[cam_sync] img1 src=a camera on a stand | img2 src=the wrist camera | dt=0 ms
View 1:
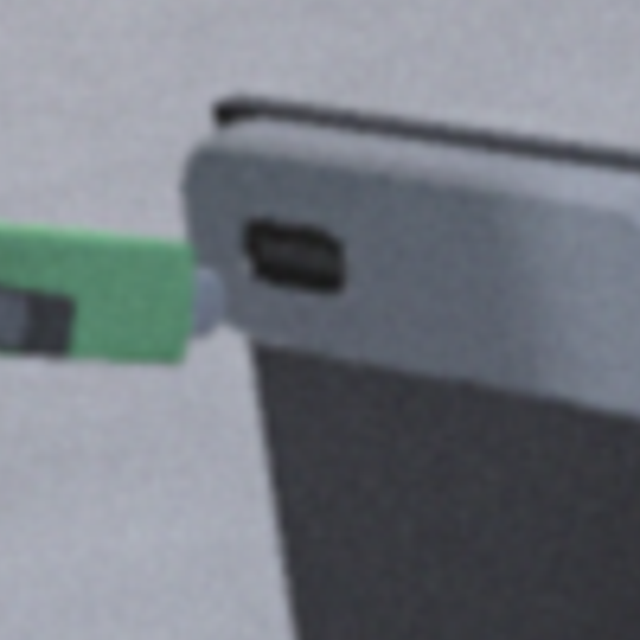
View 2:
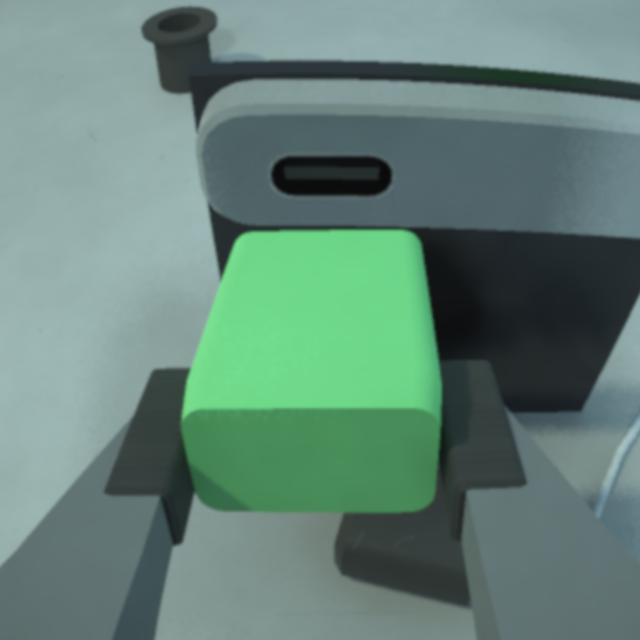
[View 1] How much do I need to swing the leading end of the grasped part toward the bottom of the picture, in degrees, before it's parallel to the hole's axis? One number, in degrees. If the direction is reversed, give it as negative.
-18
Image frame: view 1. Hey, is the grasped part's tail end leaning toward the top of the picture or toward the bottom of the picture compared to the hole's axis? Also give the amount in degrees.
Up, 18 deg
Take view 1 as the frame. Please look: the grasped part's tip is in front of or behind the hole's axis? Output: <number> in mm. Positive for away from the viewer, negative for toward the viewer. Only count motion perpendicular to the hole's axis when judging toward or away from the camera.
0
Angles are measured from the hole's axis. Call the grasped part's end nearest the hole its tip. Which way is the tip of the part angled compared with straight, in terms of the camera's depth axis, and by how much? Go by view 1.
Away from the camera, 5°
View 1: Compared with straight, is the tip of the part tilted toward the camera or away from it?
The tip is tilted 5° away from the camera.
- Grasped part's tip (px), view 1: [174, 300]
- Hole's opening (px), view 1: [295, 257]
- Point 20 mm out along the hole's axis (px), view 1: [157, 305]
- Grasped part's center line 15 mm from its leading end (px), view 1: [64, 292]
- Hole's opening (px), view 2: [331, 176]
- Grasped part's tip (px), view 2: [330, 255]
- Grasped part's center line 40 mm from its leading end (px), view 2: [312, 447]
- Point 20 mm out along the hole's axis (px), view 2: [328, 267]
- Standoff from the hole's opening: 18 mm
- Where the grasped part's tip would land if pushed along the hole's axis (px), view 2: [332, 176]
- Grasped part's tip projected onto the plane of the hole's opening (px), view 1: [296, 257]
